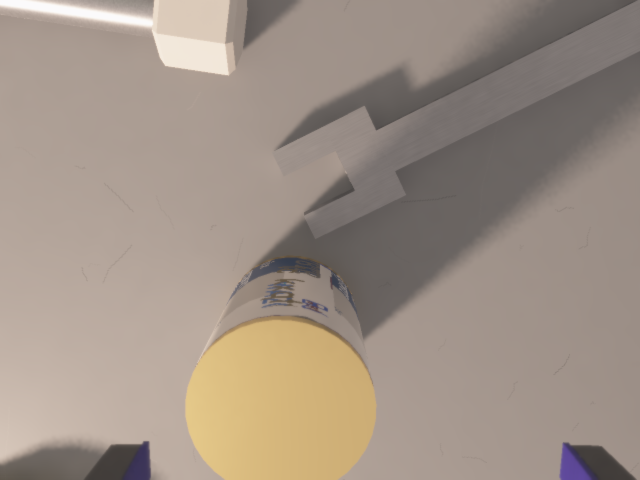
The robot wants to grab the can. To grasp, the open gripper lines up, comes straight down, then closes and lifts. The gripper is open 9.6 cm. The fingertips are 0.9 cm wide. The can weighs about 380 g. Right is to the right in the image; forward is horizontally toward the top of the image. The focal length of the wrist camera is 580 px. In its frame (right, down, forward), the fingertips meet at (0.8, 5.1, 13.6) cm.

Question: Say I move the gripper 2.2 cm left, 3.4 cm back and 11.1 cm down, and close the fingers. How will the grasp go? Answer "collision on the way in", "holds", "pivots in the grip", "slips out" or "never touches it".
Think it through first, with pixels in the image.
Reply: Open fingertips: (176, 386) and (398, 387)
Their height above the table: 8.3 cm
Way in: clear.
The fingers overlap it by 2.7 cm from their tips.
Width at the pads: 7.3 cm
Once gripped, the pads press on it head-on.
Weight: about 380 g
Center of mass: (287, 355), 0.2 cm horizontally from the middle of where it's gripped
The pads can hold that.
Answer: holds
